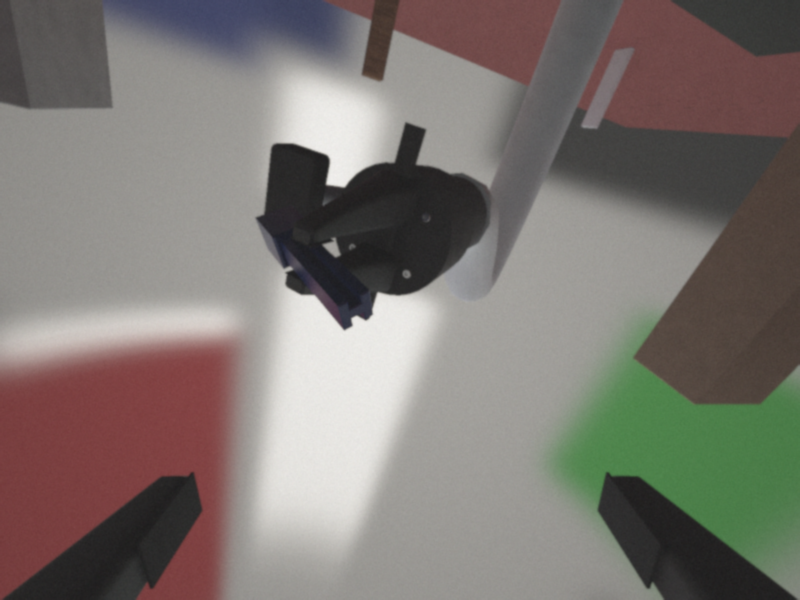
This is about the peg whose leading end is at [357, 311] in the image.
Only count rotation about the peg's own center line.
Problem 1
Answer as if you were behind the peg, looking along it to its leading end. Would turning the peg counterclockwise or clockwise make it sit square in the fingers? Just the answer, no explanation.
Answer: counterclockwise
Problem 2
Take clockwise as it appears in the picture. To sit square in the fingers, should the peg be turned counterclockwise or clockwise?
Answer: clockwise
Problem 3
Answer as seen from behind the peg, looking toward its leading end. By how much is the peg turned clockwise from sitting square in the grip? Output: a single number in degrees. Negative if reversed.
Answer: 25
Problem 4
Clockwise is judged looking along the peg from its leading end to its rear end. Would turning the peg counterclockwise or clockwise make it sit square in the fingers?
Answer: clockwise
